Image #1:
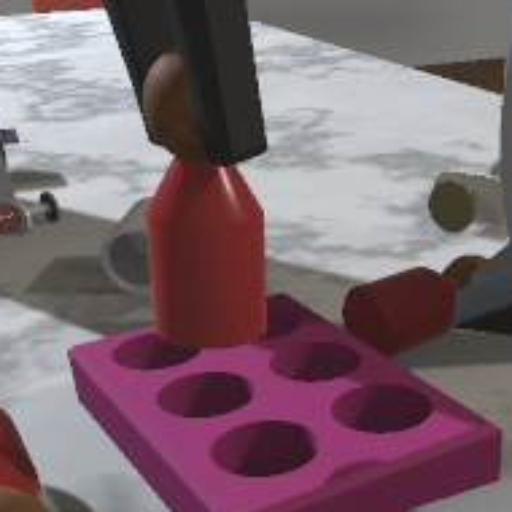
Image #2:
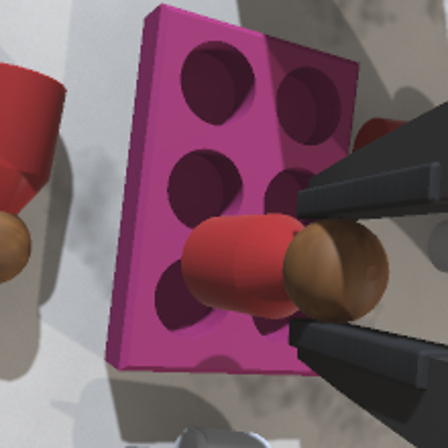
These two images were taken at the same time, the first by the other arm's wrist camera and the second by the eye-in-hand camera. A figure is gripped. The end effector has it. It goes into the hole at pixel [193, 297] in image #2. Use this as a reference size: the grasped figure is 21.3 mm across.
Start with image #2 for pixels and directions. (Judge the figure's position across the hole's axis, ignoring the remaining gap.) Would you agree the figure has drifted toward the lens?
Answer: Yes

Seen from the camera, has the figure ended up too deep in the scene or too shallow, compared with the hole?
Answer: Too shallow

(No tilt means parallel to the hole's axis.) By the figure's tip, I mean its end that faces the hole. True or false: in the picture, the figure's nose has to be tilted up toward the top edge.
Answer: True

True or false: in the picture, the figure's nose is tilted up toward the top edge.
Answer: False

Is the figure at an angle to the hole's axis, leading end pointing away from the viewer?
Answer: No

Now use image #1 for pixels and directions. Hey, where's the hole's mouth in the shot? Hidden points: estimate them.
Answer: [265, 447]

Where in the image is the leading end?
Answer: [211, 330]

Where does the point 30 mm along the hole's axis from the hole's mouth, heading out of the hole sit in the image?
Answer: [250, 307]

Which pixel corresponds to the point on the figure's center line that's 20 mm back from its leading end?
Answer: [206, 225]

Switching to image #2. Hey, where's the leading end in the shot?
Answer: [221, 262]

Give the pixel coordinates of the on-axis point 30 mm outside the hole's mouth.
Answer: [244, 312]

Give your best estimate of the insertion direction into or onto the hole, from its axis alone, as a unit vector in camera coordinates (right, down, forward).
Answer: [-0.45, -0.07, 0.89]

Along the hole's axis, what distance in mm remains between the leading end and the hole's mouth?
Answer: 22.7 mm

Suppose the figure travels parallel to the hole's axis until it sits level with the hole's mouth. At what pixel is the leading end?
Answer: [184, 256]

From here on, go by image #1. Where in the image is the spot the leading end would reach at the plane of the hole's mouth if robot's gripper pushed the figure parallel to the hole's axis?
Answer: [225, 431]
